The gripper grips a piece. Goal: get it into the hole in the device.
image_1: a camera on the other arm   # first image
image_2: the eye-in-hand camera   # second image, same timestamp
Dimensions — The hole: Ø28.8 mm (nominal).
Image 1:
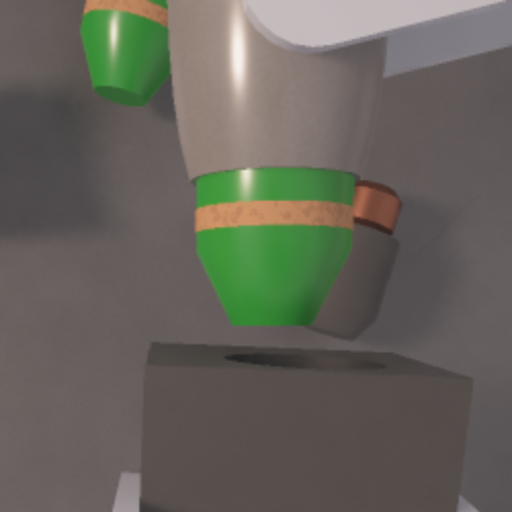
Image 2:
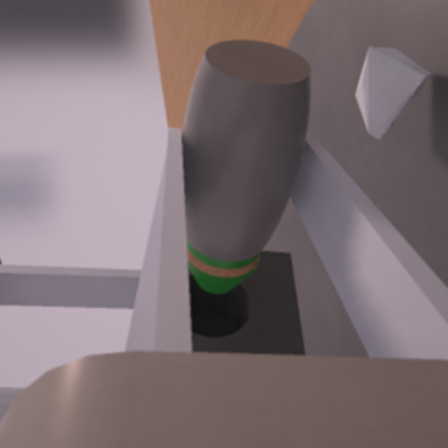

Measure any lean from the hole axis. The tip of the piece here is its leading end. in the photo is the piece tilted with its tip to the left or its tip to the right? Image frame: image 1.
right

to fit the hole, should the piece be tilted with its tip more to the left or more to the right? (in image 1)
left

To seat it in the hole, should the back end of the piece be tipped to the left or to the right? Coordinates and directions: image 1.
right

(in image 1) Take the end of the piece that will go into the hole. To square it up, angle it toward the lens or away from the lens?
Away from the lens

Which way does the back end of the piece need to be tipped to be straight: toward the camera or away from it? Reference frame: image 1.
The back end needs to be tipped toward the camera.

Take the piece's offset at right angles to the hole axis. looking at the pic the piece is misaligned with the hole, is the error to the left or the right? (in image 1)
to the left

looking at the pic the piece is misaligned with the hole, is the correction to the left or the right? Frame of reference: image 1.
to the right

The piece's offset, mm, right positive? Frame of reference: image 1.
-6.3 mm
